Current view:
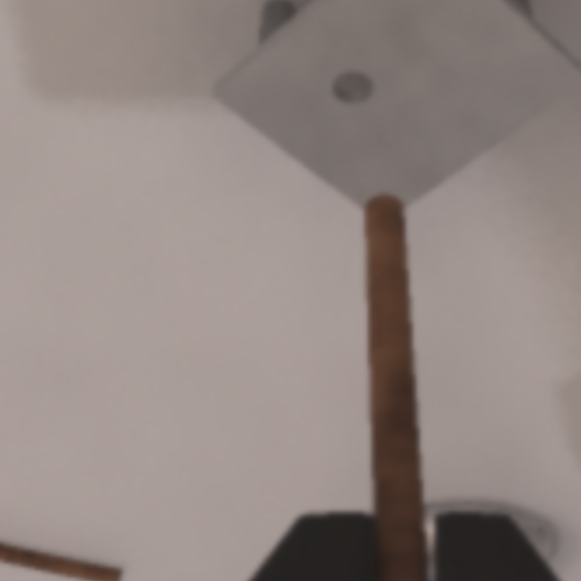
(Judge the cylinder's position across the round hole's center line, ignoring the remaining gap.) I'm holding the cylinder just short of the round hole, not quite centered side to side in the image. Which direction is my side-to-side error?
Rightward.
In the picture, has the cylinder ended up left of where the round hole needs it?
No
